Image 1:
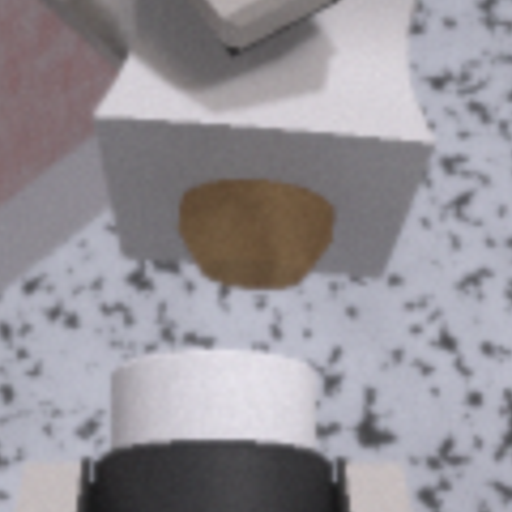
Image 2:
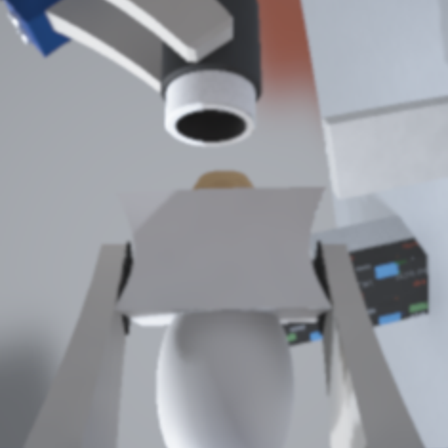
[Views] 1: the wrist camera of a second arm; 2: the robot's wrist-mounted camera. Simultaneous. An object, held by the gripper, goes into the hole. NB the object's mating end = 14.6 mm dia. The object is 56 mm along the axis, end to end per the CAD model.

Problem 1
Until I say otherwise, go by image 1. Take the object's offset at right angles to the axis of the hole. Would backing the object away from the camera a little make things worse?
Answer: Yes

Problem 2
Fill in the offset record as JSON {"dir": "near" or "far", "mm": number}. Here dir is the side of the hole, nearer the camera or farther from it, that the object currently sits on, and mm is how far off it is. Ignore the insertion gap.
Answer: {"dir": "far", "mm": 2.4}

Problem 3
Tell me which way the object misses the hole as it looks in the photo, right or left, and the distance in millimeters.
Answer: Right, 3.6 millimeters

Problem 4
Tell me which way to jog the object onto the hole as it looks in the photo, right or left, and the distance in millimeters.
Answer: Left, 3.6 millimeters

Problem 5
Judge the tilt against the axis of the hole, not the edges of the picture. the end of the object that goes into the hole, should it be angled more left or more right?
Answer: right

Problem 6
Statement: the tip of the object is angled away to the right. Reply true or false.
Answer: false

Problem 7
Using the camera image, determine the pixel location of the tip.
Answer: (252,275)

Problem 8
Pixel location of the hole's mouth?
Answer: (213,373)

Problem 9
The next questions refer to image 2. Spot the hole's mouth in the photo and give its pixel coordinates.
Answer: (210,126)

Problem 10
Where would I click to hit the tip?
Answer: (223,178)

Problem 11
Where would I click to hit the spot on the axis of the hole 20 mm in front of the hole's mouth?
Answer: (210,218)

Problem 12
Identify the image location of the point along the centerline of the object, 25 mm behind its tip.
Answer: (224,300)

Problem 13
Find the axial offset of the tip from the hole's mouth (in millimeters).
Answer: 10.0

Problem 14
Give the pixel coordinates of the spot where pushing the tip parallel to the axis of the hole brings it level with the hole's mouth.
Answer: (223,134)

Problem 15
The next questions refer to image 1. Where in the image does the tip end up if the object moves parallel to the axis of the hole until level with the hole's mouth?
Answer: (252,379)

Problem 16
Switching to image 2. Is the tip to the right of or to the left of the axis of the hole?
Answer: right

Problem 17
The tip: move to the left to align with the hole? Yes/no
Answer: yes
